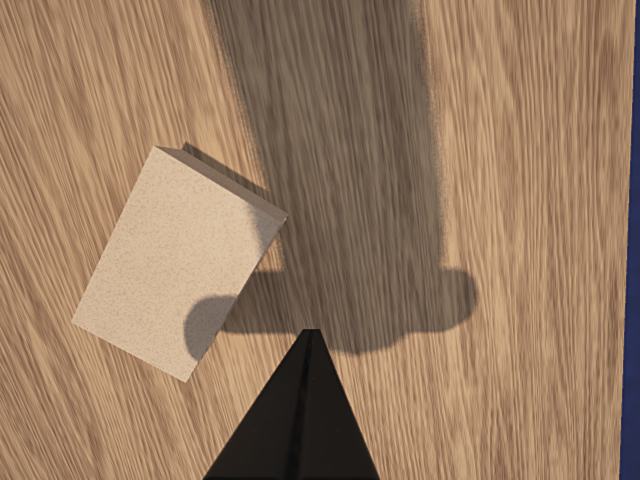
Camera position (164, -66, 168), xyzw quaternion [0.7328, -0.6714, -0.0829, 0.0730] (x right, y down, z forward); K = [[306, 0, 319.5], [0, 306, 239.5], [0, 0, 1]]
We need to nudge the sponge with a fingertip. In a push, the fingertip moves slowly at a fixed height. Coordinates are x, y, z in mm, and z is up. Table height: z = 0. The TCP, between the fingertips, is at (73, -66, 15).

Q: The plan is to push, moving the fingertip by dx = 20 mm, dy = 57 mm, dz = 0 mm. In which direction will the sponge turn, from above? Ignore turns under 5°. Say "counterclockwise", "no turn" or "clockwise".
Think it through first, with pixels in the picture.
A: The push goes from (311, 338) to (209, 296).
In the picture, it goes mostly left.
The center of mass is at (184, 265).
The push's line passes below the center of mass.
Pushing left, below the center of mass, turns it clockwise.
Answer: clockwise
